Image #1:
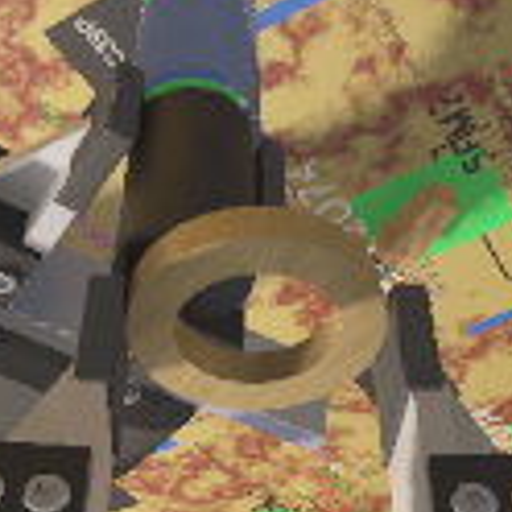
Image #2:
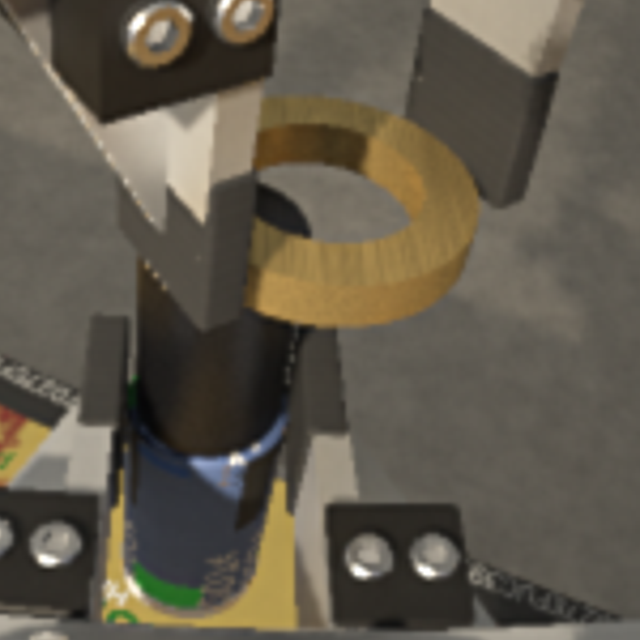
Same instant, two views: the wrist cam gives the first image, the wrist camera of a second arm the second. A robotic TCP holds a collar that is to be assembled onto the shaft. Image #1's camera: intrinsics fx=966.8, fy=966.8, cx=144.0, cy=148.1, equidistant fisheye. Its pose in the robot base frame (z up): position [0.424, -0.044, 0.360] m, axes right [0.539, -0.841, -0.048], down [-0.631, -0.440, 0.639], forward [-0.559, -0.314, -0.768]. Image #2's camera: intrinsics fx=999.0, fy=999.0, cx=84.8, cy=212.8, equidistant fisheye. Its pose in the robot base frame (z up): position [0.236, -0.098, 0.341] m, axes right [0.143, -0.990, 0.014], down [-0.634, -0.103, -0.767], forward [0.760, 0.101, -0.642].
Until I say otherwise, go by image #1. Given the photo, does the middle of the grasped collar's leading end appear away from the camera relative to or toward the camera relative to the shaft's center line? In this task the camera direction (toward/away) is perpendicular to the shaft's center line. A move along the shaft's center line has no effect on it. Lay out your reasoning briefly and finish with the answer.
Image #1: leading end at (255, 300), shaft at (184, 273)
Image #2: leading end at (318, 220), shaft at (224, 227)
Let g be the gap along the axis, d the offset away from image #1's camera, and s the offset to the right in image #1
s ≈ 11.2 mm
In image #1 it looks 3.6 mm out along the axis: 0.72 g + 0.7 d - 0.04 s = 3.6
In image #2 it looks 2.1 mm out along the axis: 0.77 g - 0.52 d + 0.38 s = 2.1
Solving: g = 0.7 mm, d = 5.1 mm
Answer: away
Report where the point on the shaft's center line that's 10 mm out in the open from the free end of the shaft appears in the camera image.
(181, 322)
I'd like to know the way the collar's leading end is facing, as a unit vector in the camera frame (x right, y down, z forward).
[0.05, -0.61, 0.79]
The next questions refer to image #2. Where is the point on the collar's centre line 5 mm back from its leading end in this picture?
(324, 189)
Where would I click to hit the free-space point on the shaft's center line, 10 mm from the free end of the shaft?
(230, 165)
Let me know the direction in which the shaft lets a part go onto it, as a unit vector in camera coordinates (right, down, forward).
[0.02, 0.77, 0.64]
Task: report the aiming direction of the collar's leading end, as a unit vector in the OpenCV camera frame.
[0.01, 0.79, 0.62]
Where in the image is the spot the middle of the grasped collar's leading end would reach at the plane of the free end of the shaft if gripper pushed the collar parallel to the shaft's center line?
(318, 224)
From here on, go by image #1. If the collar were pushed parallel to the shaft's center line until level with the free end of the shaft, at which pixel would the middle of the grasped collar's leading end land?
(255, 297)
